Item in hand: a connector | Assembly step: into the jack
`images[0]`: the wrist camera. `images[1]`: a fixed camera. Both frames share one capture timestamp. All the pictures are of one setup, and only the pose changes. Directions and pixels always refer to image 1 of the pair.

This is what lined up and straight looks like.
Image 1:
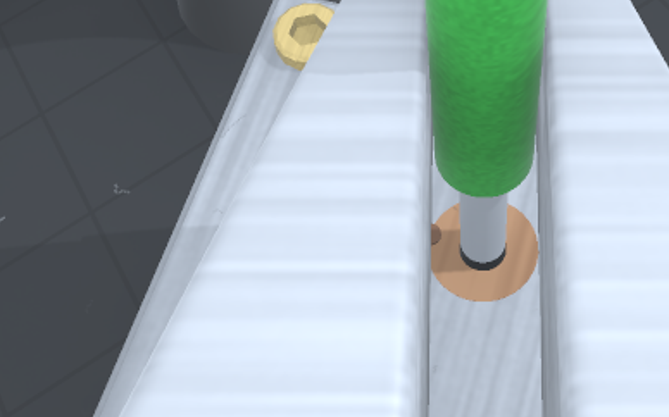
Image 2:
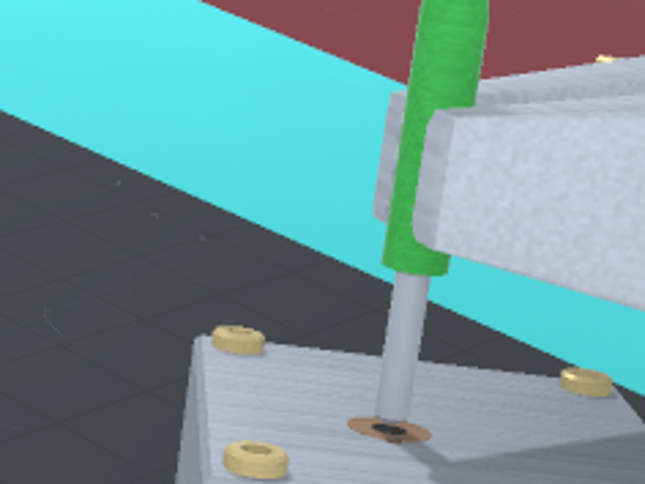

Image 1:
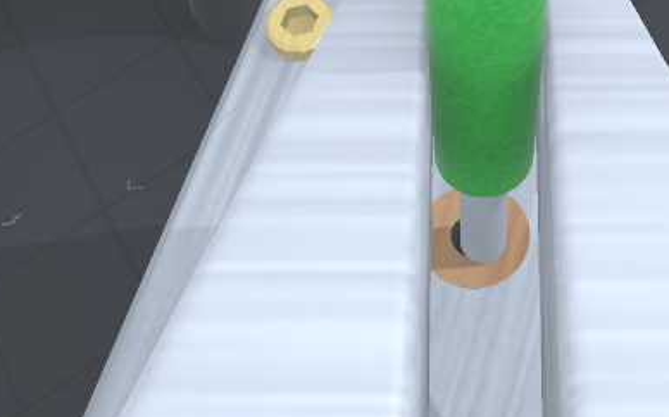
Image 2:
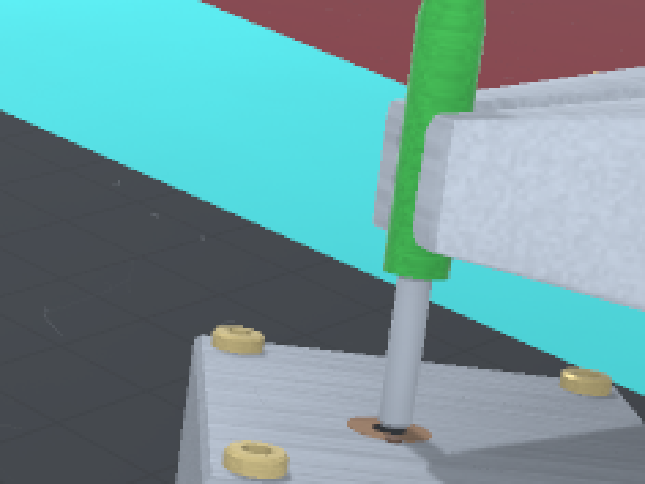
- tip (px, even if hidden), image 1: [482, 244]
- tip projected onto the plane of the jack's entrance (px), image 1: [482, 244]

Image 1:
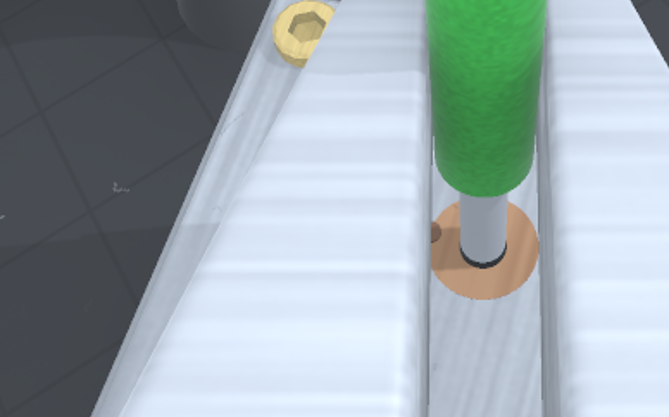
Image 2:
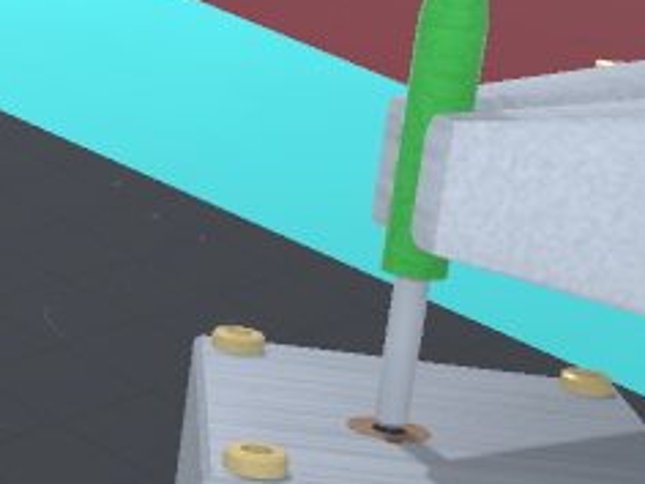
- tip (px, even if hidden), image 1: [482, 244]
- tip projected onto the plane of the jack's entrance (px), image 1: [482, 246]

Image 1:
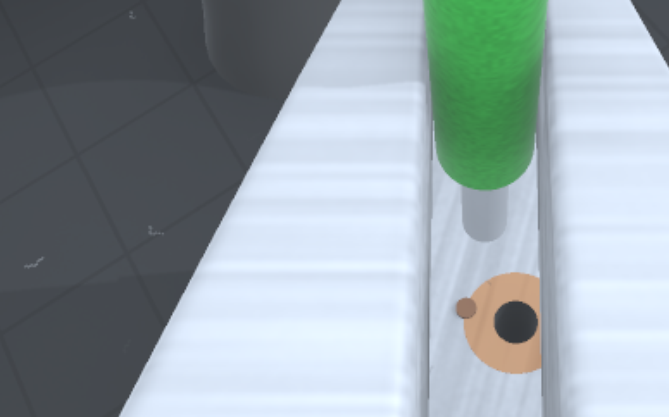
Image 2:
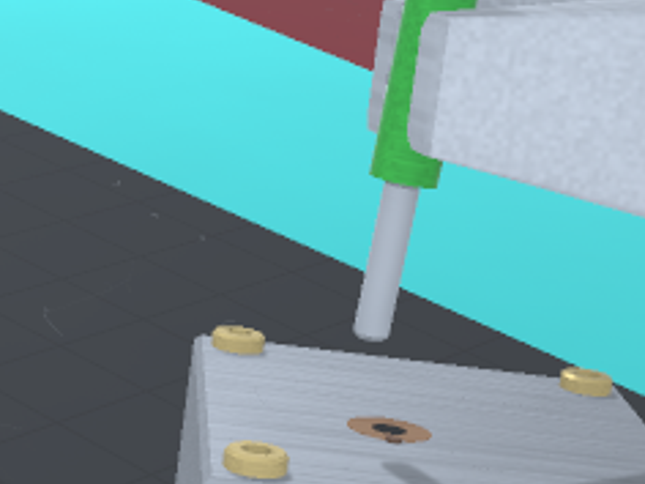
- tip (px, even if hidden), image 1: [484, 223]
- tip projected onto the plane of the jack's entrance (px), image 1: [484, 268]

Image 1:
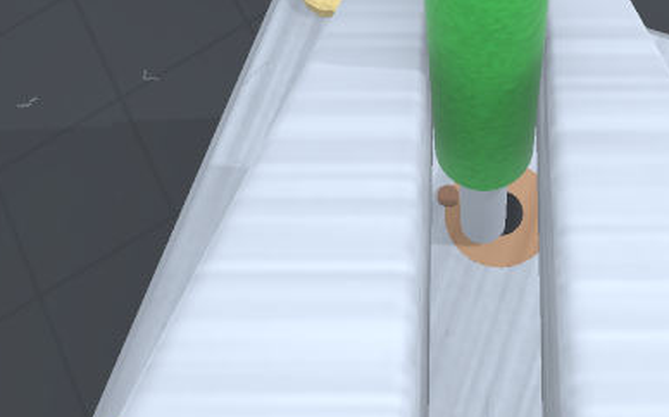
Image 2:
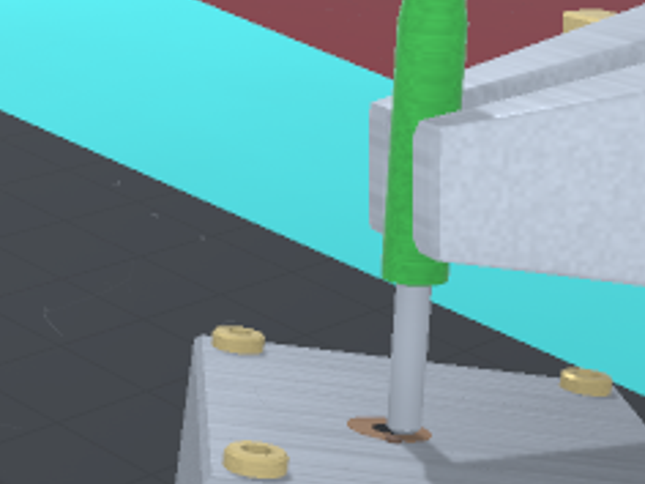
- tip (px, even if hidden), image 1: [482, 224]
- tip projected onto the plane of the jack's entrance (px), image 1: [482, 225]
